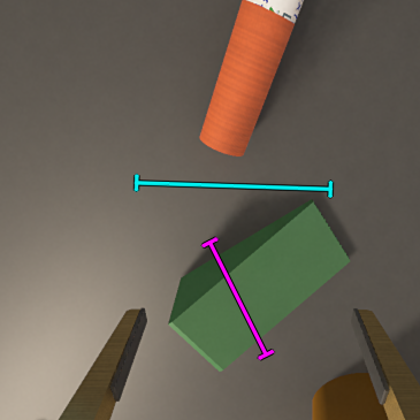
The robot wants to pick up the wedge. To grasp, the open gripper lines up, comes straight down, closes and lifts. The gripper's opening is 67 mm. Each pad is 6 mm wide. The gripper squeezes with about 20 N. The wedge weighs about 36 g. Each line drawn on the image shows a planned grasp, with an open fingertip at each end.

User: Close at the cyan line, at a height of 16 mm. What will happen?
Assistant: The fingers miss it, and close on air.
